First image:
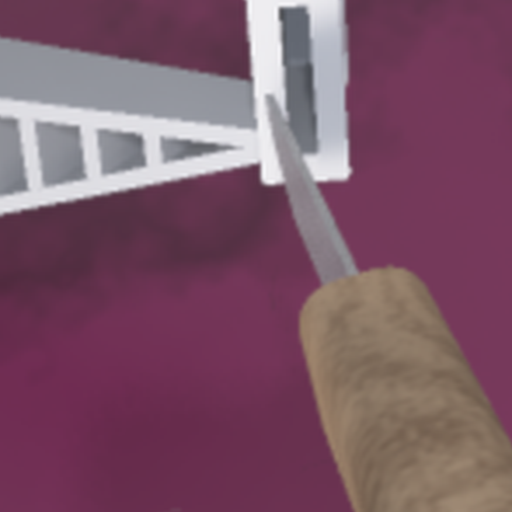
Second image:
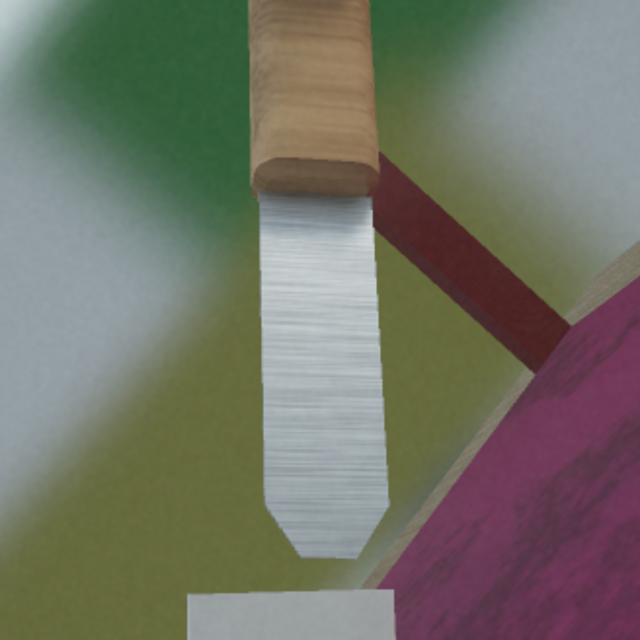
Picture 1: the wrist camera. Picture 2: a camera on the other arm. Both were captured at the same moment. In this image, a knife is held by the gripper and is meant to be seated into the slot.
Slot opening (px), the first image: (299, 81)
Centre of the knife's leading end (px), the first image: (274, 136)
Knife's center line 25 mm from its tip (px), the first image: (308, 210)
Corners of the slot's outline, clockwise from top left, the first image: (278, 7), (308, 5), (318, 153), (289, 155)
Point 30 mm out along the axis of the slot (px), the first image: (302, 169)
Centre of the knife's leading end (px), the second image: (329, 558)
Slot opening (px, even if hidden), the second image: (290, 593)
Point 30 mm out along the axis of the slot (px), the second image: (285, 397)
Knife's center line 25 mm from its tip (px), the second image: (323, 400)
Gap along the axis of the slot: 4.8 mm
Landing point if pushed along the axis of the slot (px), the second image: (330, 591)
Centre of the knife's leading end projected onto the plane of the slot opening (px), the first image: (274, 122)
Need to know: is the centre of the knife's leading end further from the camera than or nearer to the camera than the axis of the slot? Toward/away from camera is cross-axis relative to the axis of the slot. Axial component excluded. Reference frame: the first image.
Further
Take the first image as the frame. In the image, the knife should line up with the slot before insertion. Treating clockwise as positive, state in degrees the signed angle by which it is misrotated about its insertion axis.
-8.3°
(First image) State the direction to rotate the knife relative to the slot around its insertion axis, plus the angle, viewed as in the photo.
clockwise, 8.3°
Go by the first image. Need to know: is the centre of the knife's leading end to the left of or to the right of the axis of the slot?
Left
